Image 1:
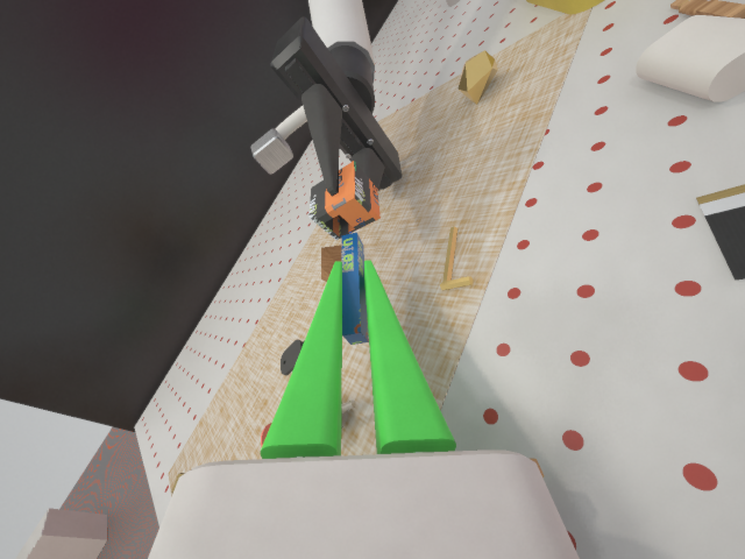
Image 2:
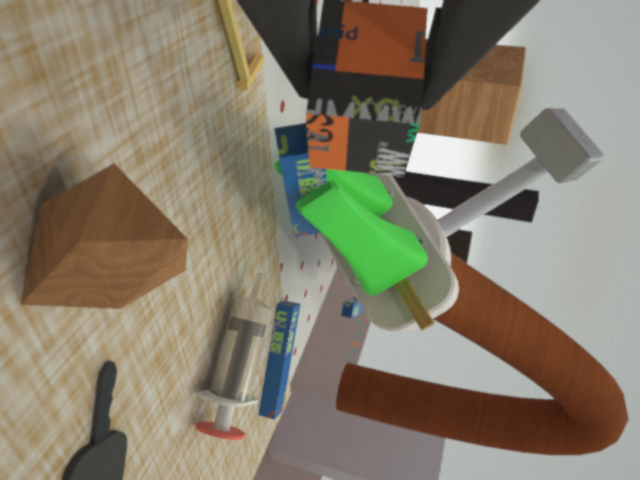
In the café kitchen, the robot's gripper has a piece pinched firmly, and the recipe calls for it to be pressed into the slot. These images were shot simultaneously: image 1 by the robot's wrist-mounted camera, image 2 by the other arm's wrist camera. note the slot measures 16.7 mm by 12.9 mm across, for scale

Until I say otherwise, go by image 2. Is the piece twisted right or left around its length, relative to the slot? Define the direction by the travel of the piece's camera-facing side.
Right
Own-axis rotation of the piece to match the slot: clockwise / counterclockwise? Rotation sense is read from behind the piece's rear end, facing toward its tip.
Counterclockwise
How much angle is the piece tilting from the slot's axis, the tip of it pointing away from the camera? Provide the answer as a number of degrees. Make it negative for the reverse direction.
0.0
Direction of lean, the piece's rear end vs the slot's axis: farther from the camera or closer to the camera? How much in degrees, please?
0.0 degrees
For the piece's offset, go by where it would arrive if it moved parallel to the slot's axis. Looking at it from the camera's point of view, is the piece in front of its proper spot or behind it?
behind
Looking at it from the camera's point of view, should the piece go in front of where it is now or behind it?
front
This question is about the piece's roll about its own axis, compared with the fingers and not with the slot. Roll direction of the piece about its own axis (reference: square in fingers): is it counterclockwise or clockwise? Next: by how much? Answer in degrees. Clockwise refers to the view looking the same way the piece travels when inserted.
Counterclockwise, 17.8 degrees
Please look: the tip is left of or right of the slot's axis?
Left
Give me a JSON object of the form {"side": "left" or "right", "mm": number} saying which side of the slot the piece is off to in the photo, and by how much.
{"side": "left", "mm": 16.7}
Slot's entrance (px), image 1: (339, 226)
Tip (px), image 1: (352, 240)
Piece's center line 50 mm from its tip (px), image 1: (354, 304)
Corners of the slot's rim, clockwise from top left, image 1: (323, 223), (339, 214), (354, 229), (339, 237)
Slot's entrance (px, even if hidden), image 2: (353, 140)
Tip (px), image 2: (299, 138)
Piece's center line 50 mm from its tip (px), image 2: (306, 203)
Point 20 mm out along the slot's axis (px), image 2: (350, 170)
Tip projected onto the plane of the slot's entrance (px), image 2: (299, 138)
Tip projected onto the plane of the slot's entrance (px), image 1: (352, 240)
